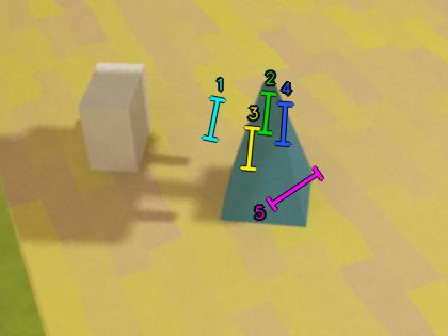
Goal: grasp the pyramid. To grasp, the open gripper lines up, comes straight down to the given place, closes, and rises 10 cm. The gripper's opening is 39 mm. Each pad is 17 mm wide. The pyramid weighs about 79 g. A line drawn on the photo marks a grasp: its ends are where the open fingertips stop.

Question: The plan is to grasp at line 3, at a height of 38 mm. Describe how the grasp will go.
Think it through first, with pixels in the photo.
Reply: Open fingertips: (248, 168) and (252, 128)
Way in: clear.
The fingers overlap it by 43 mm from their tips.
Width at the pads: 31 mm
Once gripped, the pads press on it about 15° from head-on.
Weight: about 79 g
Center of mass: (267, 166), 9 mm horizontally from the middle of where it's gripped
The pads can hold that.
Answer: It's held firmly, and lifts cleanly.
